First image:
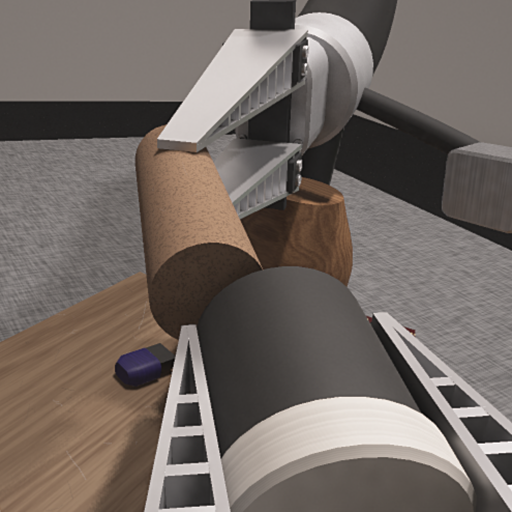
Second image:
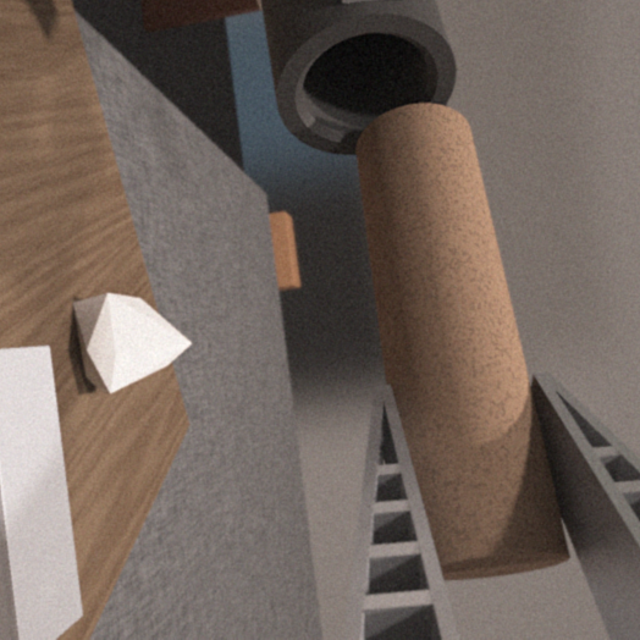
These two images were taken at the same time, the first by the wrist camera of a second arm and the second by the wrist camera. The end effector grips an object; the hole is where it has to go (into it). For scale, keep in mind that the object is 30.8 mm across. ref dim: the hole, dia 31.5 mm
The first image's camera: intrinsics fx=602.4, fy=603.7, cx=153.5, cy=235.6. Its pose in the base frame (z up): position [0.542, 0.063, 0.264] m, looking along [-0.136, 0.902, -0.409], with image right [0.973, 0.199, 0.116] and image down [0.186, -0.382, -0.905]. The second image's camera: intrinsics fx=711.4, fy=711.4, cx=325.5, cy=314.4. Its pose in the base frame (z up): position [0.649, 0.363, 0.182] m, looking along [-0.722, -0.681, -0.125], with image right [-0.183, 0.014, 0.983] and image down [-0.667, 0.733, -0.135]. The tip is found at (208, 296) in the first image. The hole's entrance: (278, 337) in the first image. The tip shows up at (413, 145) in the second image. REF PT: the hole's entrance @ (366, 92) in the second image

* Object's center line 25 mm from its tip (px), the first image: (196, 251)
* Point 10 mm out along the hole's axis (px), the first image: (270, 314)
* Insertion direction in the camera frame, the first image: [0.04, 0.49, -0.87]
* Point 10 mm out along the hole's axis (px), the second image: (374, 121)
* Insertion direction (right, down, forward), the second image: [-0.15, -0.86, 0.48]
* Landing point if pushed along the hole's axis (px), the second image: (411, 138)
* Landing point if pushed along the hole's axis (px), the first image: (209, 302)
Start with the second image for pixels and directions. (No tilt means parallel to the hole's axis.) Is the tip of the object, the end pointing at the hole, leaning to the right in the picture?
Yes
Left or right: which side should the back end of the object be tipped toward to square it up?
Right
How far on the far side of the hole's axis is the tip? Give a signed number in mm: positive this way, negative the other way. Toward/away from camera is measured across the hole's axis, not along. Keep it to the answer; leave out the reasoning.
21
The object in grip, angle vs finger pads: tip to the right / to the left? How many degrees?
0 degrees
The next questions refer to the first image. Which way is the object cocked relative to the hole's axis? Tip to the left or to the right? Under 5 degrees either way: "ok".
ok
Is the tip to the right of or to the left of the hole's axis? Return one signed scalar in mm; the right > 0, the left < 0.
-14
